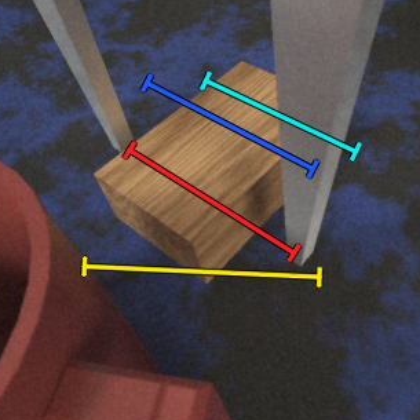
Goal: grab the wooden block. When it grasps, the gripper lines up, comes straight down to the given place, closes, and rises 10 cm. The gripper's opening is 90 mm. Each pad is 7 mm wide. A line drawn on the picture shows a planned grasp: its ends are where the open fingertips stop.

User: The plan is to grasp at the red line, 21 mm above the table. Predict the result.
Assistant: It's held firmly, and lifts cleanly.
